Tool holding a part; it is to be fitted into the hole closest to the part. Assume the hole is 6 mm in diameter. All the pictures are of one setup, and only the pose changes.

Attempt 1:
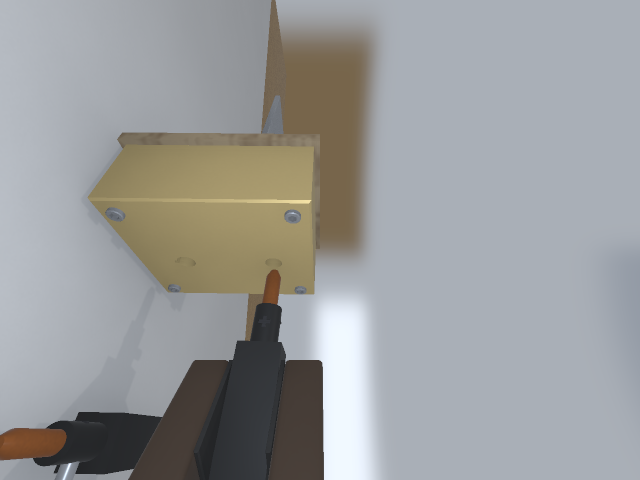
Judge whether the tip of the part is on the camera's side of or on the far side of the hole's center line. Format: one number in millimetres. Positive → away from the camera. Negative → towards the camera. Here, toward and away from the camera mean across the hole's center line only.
3.2
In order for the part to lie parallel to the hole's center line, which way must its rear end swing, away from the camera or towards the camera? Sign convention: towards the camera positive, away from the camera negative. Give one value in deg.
2
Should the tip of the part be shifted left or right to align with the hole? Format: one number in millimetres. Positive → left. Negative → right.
0.8
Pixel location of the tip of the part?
(274, 271)

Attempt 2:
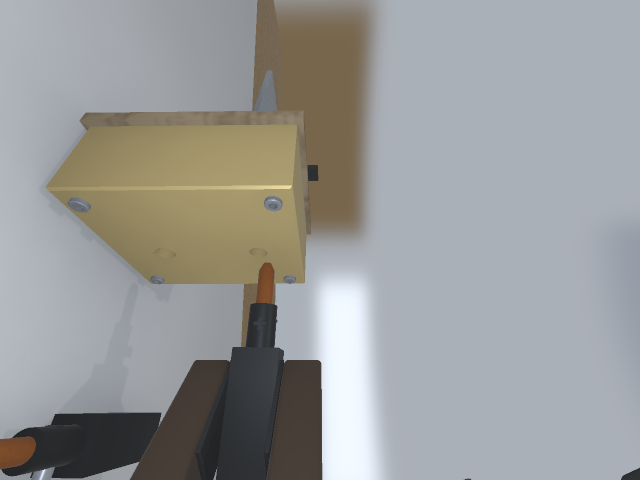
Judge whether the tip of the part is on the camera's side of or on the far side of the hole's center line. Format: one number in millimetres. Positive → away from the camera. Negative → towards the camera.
2.8
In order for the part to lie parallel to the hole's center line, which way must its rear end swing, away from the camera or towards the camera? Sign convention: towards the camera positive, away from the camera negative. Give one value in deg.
10
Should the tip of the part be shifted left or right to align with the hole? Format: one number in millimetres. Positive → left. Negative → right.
3.5
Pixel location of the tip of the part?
(267, 263)

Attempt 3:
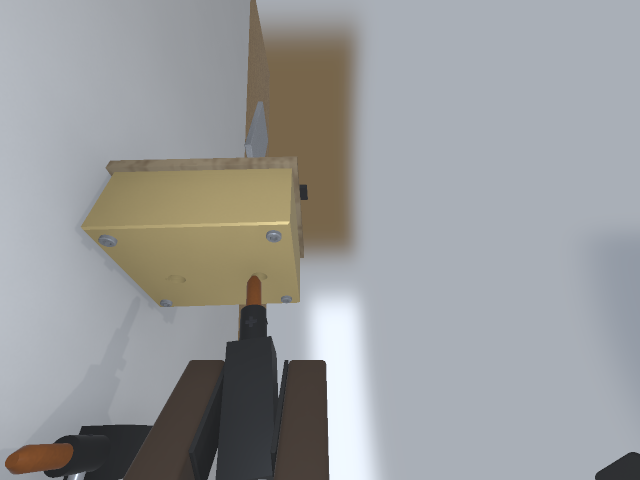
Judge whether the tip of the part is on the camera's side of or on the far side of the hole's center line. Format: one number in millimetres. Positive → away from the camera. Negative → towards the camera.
-1.7
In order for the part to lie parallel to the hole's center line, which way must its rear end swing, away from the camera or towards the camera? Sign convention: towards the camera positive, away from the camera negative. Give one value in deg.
-7
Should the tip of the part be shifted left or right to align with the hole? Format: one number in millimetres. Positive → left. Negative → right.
-1.9
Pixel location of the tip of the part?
(254, 277)

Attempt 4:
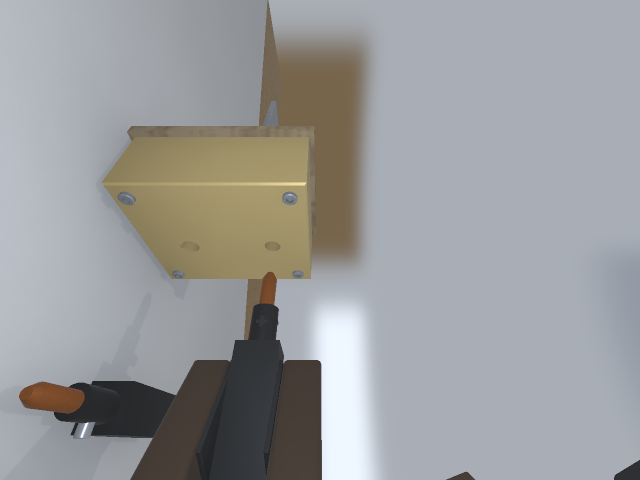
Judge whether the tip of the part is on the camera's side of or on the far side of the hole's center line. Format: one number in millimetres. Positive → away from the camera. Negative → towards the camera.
3.2
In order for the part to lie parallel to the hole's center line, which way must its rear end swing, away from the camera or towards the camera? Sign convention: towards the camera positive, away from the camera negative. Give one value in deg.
0
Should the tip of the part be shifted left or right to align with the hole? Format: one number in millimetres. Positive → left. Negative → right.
0.6
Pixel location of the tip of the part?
(270, 273)

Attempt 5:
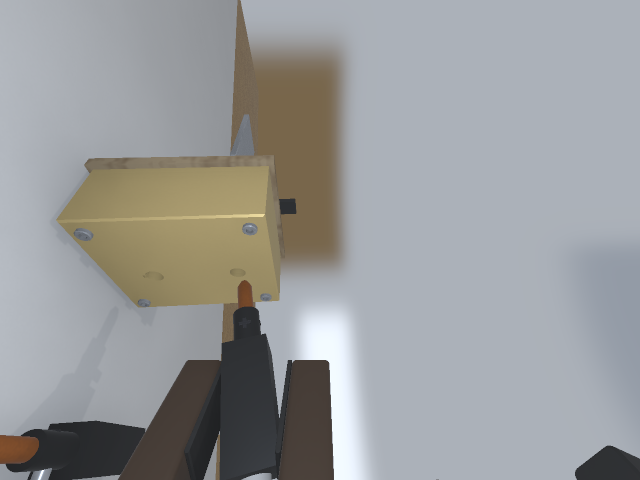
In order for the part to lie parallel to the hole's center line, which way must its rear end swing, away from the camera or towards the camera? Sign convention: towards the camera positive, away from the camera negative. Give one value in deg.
-9
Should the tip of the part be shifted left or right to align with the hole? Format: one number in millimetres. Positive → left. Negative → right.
3.0
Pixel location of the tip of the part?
(244, 282)

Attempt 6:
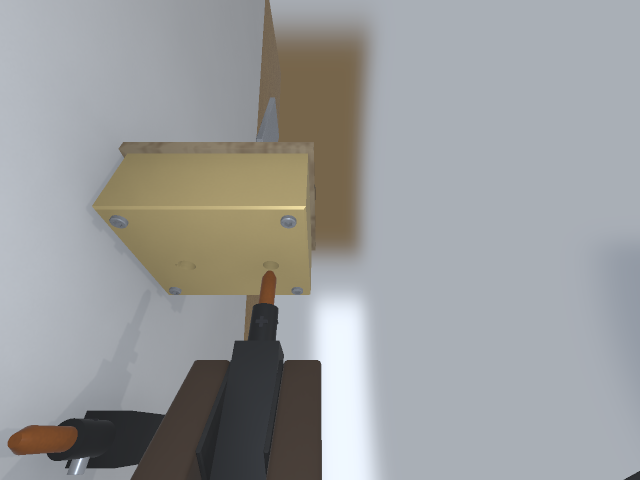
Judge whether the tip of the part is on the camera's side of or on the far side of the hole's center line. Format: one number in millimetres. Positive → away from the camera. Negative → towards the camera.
0.0
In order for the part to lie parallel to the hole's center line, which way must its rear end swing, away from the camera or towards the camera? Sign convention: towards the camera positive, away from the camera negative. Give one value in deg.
0
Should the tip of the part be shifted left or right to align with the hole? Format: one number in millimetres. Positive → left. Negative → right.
0.0
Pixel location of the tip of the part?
(270, 272)

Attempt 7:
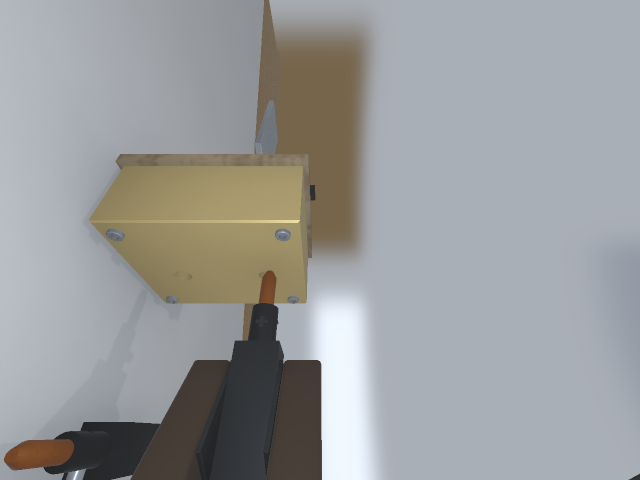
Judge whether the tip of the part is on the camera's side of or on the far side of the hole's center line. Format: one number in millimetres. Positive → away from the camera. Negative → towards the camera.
-3.6
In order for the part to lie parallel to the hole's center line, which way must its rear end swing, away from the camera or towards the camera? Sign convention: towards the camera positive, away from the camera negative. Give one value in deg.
0
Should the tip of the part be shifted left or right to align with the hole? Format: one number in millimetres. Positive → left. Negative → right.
1.1
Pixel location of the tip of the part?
(270, 272)

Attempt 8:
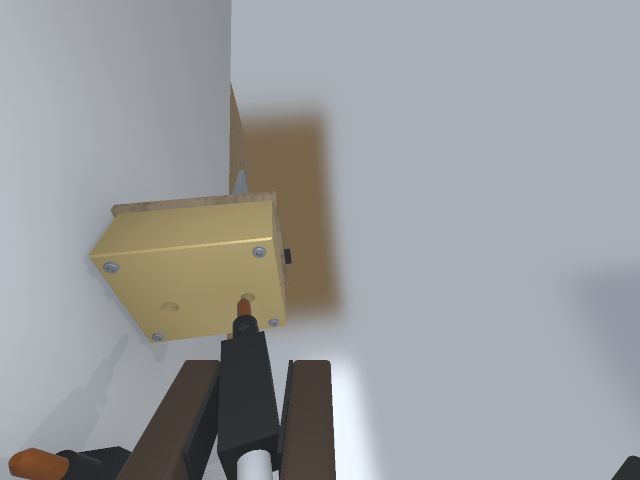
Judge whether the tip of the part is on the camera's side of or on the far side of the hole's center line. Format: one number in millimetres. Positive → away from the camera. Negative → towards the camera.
-3.5
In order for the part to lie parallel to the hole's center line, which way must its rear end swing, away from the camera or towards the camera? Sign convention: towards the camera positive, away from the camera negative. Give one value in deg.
-15
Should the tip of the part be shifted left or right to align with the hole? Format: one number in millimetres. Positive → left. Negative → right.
-1.6
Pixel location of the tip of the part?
(243, 300)
